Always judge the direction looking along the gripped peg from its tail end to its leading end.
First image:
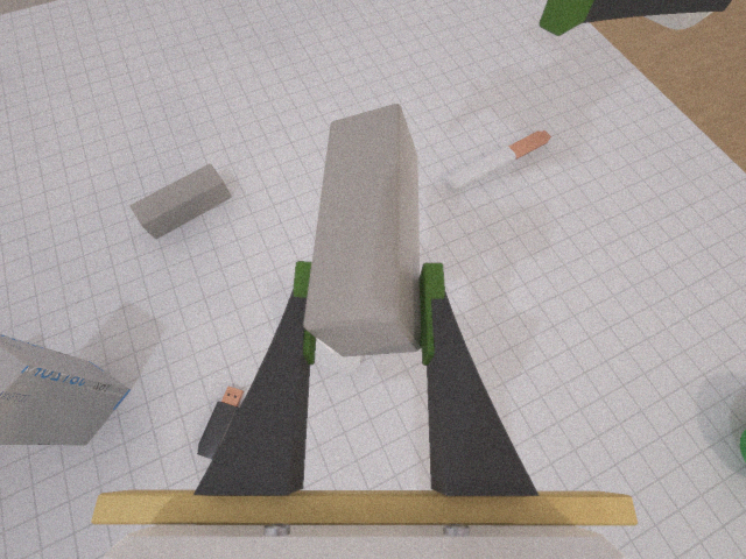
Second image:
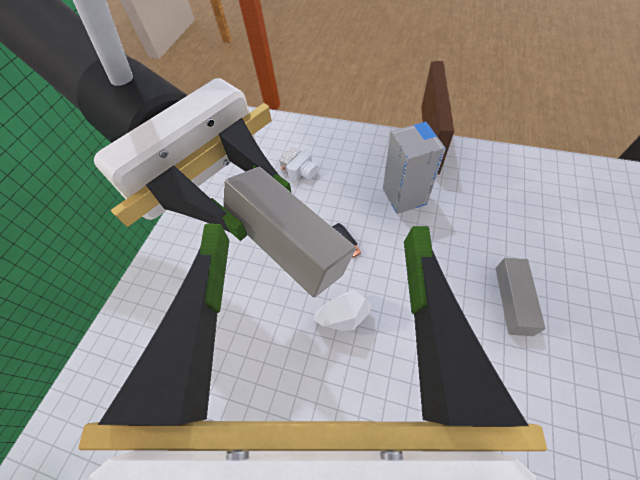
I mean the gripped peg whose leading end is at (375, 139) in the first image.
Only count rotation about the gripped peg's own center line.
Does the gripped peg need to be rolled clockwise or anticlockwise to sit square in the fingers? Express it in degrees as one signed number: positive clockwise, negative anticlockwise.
+21

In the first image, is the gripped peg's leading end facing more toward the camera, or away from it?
Away
